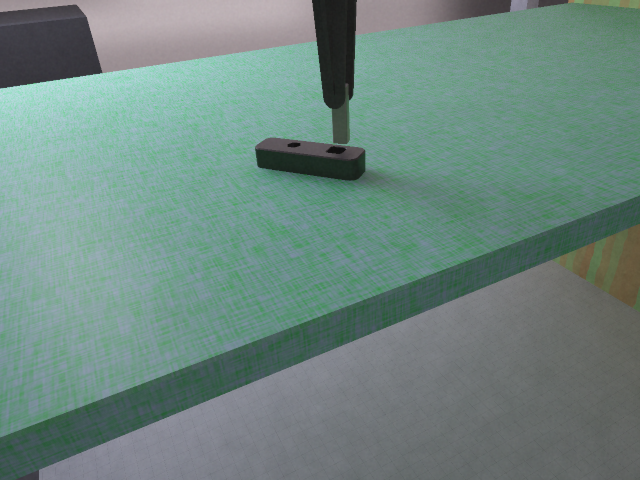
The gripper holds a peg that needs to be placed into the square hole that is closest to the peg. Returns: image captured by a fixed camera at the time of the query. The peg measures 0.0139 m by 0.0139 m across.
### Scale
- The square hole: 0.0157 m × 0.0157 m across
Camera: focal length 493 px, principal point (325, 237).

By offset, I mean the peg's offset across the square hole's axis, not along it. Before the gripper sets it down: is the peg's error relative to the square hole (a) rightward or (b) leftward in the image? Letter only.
a
